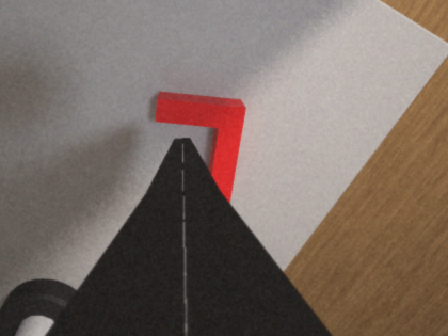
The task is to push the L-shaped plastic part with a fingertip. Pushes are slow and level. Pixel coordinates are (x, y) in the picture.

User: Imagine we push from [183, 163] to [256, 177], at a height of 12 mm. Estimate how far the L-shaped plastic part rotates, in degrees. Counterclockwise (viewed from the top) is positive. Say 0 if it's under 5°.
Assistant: 43
